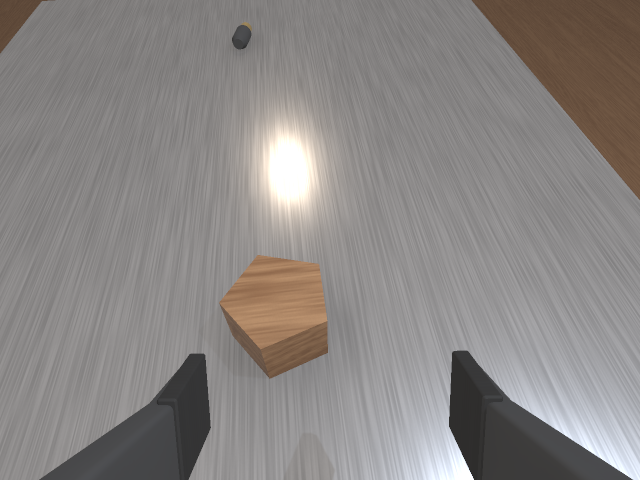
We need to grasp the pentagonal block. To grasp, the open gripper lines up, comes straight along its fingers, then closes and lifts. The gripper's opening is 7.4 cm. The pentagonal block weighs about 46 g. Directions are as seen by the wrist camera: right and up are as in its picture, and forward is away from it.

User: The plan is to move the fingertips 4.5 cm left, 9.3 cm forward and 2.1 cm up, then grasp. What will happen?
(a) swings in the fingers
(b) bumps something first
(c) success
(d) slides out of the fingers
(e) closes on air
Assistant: b

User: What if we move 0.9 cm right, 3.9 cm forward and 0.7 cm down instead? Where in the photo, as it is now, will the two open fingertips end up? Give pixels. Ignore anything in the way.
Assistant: [256, 372] and [440, 370]

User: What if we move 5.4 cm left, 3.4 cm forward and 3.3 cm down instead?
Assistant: [95, 443] and [284, 442]

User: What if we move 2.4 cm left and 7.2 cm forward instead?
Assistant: [198, 336] and [352, 334]
